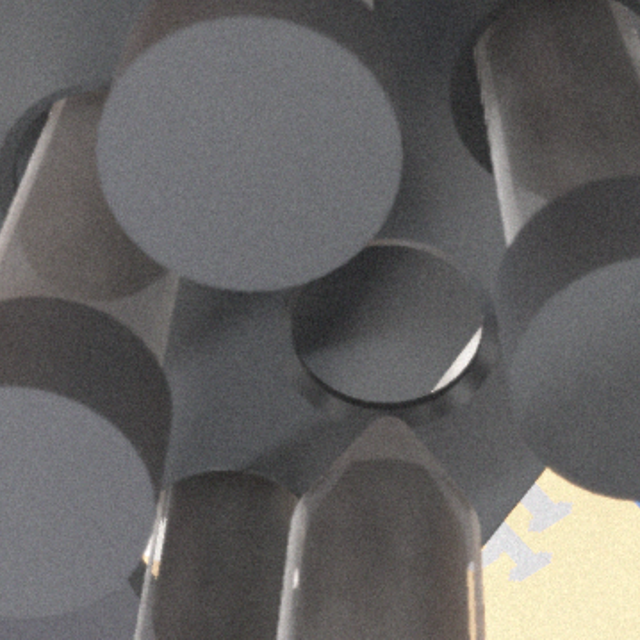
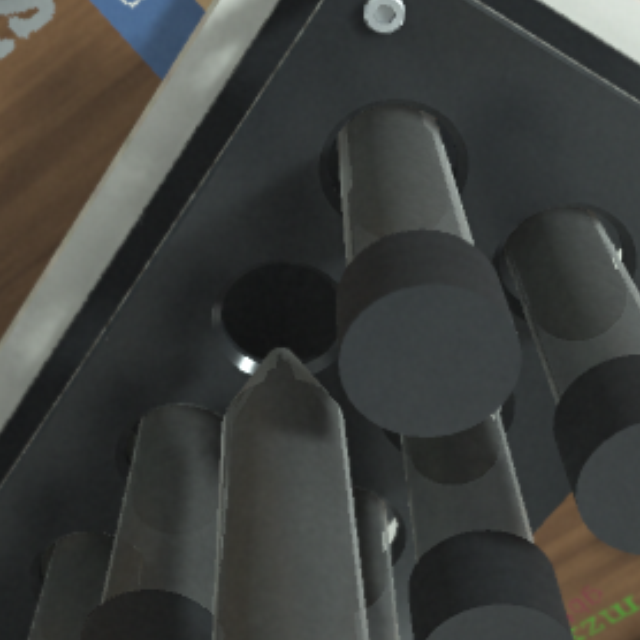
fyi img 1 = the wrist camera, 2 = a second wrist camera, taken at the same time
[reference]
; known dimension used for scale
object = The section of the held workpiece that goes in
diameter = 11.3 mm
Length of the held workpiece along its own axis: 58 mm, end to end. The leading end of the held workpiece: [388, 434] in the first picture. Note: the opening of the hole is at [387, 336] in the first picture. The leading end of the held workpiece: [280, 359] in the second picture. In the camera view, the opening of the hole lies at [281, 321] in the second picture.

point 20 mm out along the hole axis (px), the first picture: [394, 530]
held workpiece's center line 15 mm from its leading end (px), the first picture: [383, 596]
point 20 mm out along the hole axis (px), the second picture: [277, 449]
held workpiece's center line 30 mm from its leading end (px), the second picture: [289, 614]
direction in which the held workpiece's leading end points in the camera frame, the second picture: [-0.04, -0.36, 0.93]
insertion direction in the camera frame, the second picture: [0.00, -0.34, 0.94]
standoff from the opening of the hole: 8.8 mm
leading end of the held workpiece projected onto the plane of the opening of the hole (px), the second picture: [282, 309]
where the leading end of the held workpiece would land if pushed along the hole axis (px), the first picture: [386, 356]
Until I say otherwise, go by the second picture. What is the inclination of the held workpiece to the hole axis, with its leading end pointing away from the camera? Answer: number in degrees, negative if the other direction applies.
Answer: -1
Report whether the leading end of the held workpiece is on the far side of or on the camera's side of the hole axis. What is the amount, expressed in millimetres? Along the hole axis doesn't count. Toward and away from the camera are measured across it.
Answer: camera's side, 1.6 mm
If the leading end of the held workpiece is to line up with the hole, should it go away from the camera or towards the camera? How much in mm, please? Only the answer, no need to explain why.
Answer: away, 1.6 mm
